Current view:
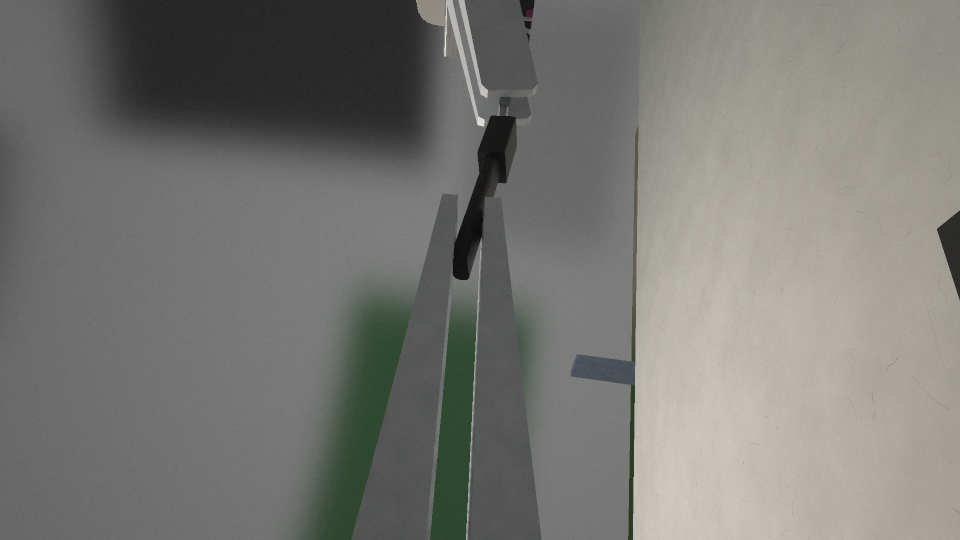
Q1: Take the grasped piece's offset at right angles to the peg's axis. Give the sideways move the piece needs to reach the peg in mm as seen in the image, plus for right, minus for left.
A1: -1.2 mm

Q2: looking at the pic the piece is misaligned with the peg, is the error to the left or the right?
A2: to the right

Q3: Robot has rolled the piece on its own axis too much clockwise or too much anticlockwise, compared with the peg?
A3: anticlockwise

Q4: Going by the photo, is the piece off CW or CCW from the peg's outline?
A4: It's off 9° CCW.

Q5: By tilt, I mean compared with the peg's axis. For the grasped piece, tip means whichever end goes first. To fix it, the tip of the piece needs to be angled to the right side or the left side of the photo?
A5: It needs to be angled to the left side.

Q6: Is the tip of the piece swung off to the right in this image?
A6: Yes.

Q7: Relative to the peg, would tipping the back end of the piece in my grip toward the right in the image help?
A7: Yes

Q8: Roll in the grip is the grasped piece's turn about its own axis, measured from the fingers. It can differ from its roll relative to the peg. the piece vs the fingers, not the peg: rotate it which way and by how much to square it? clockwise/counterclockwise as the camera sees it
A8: clockwise, 9°

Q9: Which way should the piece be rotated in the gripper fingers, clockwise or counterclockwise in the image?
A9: Clockwise

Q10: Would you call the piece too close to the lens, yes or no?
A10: Yes

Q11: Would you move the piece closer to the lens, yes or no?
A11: No

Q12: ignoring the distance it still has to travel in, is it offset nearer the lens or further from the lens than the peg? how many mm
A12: nearer the lens, 1.2 mm
